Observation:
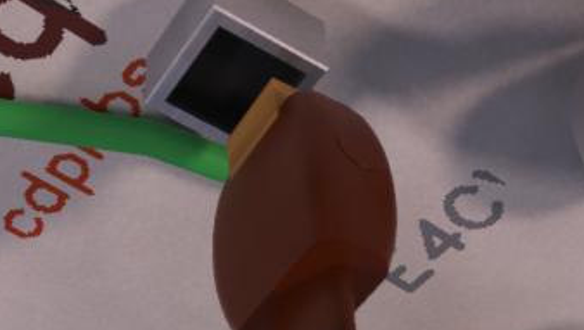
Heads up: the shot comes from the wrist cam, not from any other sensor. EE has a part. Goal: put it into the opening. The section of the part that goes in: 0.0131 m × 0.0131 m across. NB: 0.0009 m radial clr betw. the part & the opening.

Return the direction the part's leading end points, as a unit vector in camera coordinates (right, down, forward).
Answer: [-0.05, -0.70, 0.71]
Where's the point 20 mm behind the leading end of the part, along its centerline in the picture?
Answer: (298, 210)
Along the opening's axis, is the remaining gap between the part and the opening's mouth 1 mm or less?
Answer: no
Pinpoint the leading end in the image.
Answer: (285, 124)
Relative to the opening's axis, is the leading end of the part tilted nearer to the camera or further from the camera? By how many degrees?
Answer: nearer, 1.0 degrees
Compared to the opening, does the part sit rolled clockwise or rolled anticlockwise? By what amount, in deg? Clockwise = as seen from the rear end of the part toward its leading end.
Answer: anticlockwise, 1.7 degrees
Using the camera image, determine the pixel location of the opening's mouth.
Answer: (235, 87)
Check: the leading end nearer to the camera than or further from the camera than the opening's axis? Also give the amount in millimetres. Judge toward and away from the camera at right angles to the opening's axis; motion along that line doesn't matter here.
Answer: further, 2.8 mm
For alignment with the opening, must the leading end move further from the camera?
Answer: no
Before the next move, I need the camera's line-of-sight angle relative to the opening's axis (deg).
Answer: 34.2 degrees
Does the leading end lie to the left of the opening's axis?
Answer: no
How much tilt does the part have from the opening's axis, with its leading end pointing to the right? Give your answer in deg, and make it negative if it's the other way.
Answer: -3.1
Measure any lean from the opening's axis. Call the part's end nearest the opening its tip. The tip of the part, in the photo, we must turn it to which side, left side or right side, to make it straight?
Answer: right
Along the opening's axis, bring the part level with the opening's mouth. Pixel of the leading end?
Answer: (283, 100)
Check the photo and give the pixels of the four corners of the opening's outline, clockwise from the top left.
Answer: (220, 30), (302, 75), (249, 141), (169, 100)
